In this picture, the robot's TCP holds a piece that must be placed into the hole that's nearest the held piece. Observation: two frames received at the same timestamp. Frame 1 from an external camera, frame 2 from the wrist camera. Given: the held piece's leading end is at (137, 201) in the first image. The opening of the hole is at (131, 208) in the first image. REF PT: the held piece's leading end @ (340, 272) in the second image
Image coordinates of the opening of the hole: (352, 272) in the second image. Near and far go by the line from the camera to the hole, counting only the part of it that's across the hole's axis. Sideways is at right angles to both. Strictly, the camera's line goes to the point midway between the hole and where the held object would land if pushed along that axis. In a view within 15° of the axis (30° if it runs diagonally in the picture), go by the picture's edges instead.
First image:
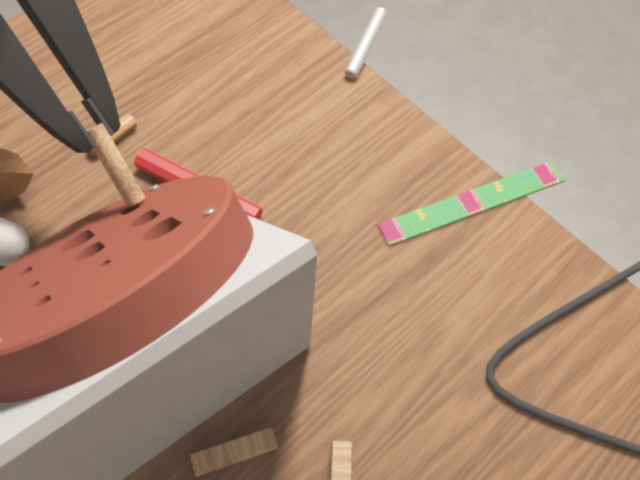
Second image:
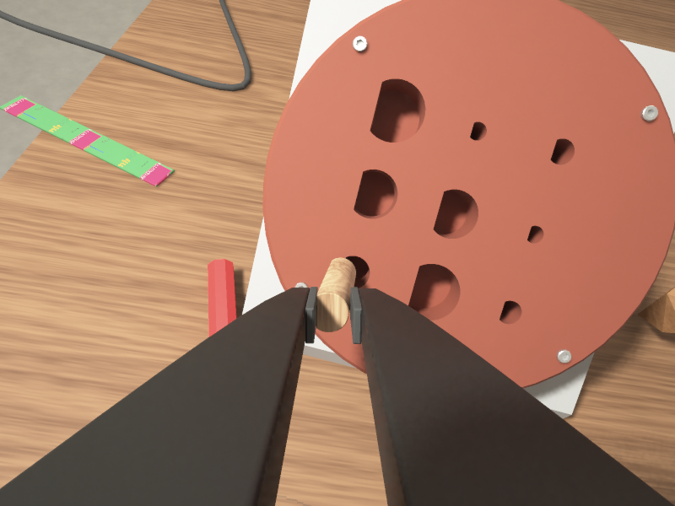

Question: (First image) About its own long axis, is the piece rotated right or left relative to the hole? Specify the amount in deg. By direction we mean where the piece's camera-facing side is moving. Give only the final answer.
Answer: right, 13°
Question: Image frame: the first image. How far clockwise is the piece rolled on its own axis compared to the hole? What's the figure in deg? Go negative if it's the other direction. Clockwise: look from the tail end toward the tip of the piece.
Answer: -13
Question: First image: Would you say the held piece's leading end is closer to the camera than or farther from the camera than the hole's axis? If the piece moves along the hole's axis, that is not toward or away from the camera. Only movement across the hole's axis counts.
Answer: farther
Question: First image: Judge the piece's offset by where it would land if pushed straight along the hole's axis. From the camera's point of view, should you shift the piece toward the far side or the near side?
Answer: The near side
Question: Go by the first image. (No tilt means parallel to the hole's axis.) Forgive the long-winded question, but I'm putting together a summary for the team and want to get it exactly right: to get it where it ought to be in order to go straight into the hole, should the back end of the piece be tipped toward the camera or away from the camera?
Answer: Toward
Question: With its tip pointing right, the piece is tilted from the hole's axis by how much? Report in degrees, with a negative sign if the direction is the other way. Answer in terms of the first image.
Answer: 0
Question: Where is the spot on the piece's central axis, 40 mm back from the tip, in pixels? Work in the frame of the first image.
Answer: (101, 140)
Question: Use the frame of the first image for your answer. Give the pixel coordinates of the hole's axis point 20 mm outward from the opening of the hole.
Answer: (114, 178)
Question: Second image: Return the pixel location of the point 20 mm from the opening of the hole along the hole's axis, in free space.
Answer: (351, 282)
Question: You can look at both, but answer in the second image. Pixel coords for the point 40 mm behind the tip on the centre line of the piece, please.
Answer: (330, 303)
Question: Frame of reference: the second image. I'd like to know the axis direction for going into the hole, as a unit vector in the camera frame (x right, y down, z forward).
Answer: [0.06, -0.14, 0.99]
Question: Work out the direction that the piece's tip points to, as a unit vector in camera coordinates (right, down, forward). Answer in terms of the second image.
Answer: [0.09, -0.21, 0.97]
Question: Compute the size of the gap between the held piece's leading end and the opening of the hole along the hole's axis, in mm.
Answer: 1.6 mm
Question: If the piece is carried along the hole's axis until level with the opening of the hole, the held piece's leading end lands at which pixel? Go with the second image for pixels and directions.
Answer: (340, 271)
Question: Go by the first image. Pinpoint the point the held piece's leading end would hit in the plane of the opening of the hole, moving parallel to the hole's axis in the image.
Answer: (138, 203)
